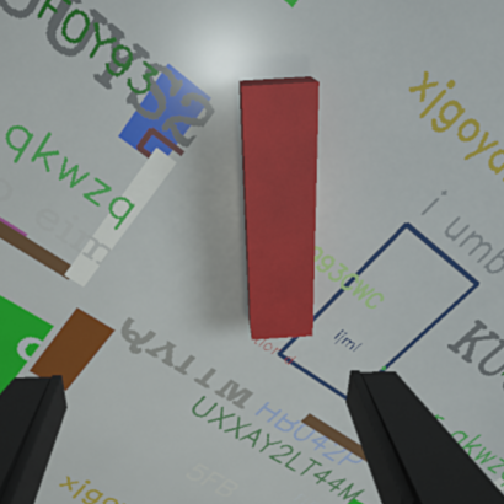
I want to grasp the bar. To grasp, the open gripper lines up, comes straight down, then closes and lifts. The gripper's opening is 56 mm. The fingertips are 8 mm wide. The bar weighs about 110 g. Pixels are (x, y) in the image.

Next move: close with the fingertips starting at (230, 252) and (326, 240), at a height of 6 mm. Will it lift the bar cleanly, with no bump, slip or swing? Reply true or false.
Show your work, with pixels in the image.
Way in: clear.
The fingers overlap it by 17 mm from their tips.
Width at the pads: 36 mm
Once gripped, the pads press on it head-on.
Weight: about 110 g
Center of mass: (278, 218), 20 mm horizontally from the middle of where it's gripped
The pads can hold that.
Answer: true
